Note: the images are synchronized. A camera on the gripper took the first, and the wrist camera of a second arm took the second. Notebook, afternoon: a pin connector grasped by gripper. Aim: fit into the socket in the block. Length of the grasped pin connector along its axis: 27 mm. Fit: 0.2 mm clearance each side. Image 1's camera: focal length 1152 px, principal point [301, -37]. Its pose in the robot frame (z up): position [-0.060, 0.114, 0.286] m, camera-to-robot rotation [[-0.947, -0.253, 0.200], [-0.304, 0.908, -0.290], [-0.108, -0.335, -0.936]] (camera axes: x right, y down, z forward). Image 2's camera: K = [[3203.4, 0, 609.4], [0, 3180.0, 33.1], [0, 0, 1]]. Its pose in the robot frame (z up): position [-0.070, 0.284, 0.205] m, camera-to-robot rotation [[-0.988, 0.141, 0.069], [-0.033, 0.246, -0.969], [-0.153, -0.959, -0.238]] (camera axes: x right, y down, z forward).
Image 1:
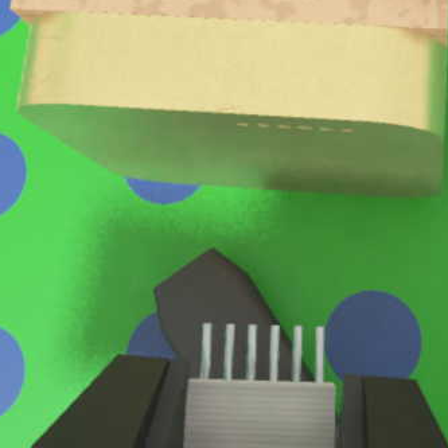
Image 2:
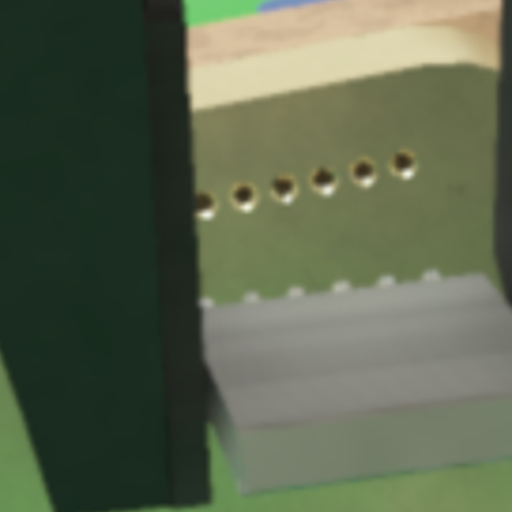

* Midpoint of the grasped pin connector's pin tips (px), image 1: [264, 325]
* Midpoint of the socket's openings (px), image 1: [293, 127]
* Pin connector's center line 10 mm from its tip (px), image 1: [260, 420]
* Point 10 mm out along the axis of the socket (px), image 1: [286, 212]
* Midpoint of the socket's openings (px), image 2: [304, 183]
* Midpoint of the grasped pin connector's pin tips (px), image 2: [319, 292]
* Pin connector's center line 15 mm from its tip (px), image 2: [365, 368]
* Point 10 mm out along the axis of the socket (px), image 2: [321, 226]
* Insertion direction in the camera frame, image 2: [-0.19, -0.21, 0.96]
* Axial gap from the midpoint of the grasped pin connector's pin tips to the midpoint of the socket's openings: 22.7 mm
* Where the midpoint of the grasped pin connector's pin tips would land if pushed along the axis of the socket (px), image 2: [280, 189]
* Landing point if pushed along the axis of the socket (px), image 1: [281, 126]
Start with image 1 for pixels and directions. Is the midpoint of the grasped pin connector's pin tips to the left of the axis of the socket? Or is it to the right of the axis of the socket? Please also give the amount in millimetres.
1.5 mm left
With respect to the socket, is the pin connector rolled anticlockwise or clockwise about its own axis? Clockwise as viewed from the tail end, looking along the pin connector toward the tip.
Clockwise
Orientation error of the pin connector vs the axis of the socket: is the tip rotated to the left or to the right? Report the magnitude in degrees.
3° left
